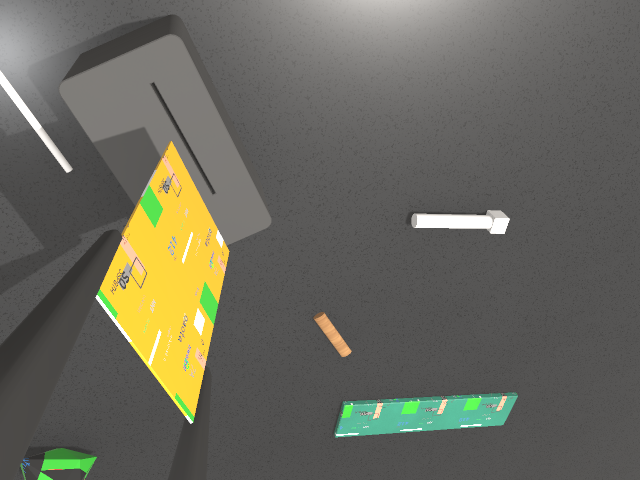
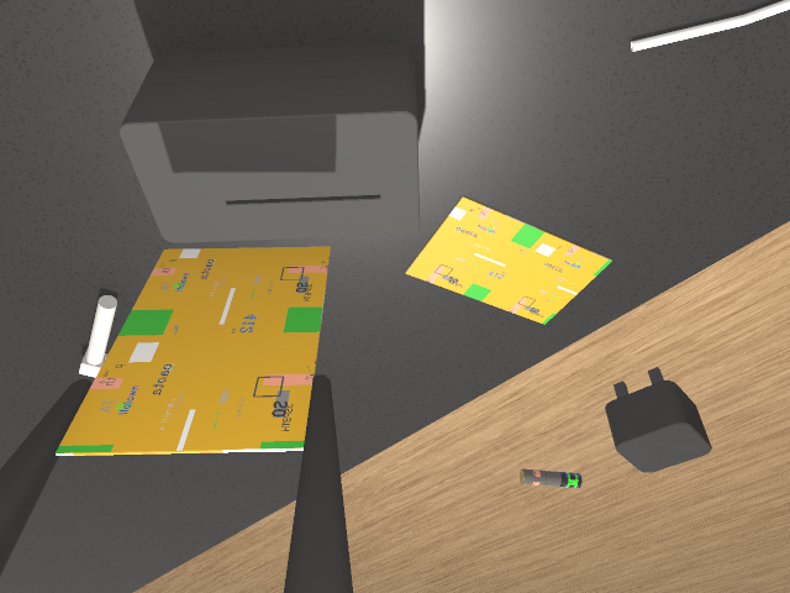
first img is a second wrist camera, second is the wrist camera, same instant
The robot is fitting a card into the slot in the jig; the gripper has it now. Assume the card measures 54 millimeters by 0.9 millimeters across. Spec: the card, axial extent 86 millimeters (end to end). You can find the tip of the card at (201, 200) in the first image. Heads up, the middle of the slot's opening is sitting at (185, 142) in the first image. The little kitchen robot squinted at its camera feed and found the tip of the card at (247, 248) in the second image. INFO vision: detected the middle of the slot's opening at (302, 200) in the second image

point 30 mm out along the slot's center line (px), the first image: (185, 171)
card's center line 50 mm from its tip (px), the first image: (175, 279)
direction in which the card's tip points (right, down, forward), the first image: [-0.02, -0.57, 0.82]
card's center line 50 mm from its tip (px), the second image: (215, 346)
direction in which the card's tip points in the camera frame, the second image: [-0.02, -0.57, 0.82]
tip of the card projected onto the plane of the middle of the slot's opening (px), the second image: (258, 199)
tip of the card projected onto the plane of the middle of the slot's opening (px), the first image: (199, 173)

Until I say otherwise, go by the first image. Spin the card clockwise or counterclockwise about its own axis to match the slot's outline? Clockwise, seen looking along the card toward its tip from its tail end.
counterclockwise

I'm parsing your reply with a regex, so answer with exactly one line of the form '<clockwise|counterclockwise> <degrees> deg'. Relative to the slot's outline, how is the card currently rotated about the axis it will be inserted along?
clockwise 2.1 deg

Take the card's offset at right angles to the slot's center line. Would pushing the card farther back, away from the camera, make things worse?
Yes

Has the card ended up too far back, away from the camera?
Yes

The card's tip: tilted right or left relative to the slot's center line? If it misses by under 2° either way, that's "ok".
right

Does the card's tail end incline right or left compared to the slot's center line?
left

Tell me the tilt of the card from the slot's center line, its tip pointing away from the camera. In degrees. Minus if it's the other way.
-4.0

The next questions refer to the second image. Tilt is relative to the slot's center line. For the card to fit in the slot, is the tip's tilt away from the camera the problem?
Yes

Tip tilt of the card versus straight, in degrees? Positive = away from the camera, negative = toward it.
+11.9°
